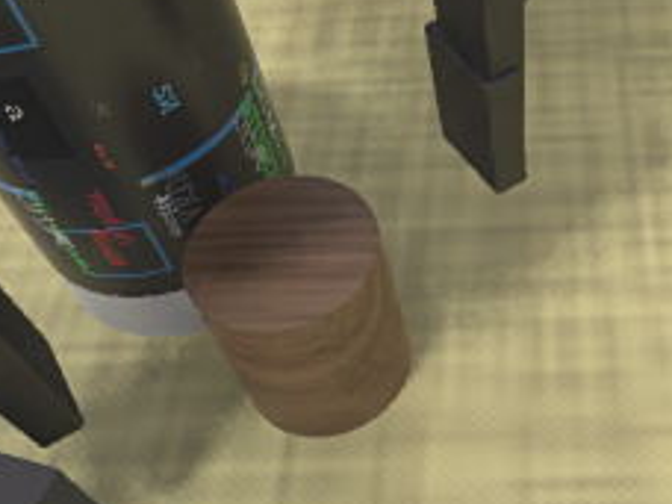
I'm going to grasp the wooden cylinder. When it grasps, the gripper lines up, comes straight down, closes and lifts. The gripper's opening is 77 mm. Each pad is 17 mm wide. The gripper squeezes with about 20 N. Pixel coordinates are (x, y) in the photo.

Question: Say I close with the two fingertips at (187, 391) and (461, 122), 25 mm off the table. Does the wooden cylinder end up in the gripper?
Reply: Yes
